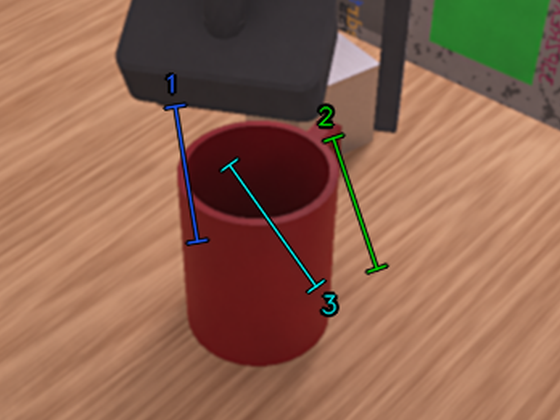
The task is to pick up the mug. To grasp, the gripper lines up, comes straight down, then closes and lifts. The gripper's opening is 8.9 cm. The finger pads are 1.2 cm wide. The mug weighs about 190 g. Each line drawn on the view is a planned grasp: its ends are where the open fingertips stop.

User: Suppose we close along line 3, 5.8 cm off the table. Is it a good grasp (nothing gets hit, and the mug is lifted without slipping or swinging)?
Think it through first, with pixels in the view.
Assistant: Open fingertips: (229, 164) and (316, 286)
Way in: clear.
The fingers overlap it by 3.2 cm from their tips.
Width at the pads: 6.9 cm
Once gripped, the pads press on it about 10° from head-on.
Weight: about 190 g
Center of mass: (265, 245), 0.4 cm horizontally from the middle of where it's gripped
The pads can hold that.
Answer: Yes.
